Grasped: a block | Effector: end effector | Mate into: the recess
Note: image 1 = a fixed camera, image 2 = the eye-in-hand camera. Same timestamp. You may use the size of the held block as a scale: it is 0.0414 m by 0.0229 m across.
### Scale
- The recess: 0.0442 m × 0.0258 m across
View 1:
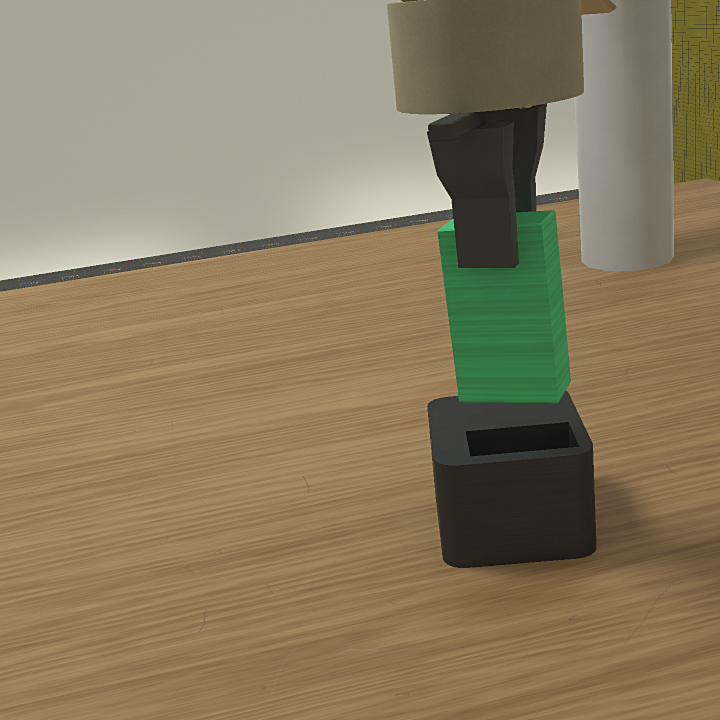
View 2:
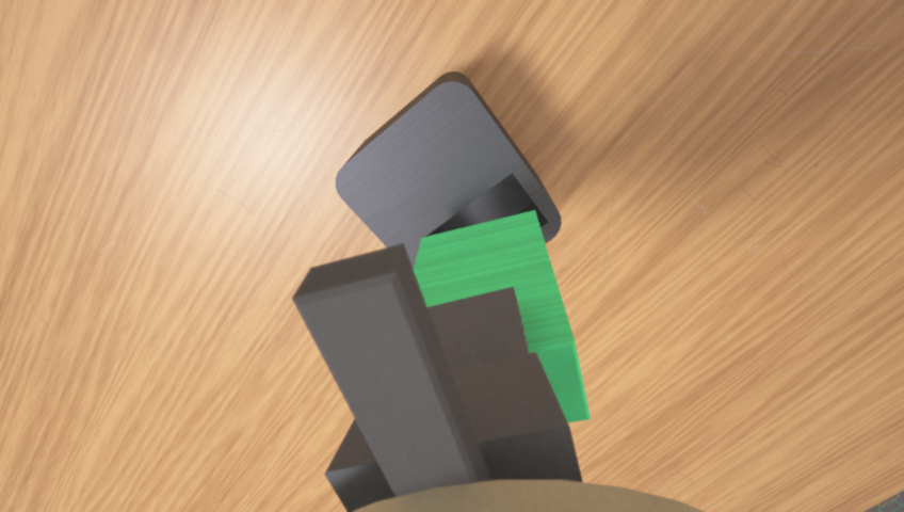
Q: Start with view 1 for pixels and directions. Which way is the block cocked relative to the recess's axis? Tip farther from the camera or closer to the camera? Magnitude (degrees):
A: 0.4 degrees closer

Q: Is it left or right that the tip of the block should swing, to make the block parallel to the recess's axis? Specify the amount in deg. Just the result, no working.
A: 2.5 degrees left

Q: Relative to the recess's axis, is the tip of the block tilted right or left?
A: Right

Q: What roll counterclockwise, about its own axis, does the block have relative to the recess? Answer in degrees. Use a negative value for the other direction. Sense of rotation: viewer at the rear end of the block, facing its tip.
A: -22.0

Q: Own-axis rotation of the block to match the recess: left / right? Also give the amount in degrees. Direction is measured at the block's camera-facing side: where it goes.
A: 22.0 degrees right
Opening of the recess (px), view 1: (520, 438)
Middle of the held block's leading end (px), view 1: (515, 392)
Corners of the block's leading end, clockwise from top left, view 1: (476, 383), (569, 383), (557, 403), (461, 402)
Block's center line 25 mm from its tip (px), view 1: (509, 335)
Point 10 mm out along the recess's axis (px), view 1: (519, 416)
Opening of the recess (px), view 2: (485, 230)
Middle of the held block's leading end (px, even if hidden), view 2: (484, 251)
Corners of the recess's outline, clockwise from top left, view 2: (423, 237), (512, 173), (548, 222), (461, 280)
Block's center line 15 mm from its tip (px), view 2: (485, 271)
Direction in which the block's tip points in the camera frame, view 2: [0.05, -0.46, 0.89]
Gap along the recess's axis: 20.4 mm
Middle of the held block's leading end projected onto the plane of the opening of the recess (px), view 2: (482, 229)
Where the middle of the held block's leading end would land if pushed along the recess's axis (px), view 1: (518, 437)

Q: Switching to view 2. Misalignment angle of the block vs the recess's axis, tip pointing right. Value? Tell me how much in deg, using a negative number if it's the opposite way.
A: +2.5

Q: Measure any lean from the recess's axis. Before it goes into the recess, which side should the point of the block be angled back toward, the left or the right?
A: It should be angled back toward the left.

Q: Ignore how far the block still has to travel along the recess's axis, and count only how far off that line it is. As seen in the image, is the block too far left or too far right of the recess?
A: Too far left

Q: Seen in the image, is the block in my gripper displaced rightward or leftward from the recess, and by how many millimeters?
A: Leftward, 1.3 mm
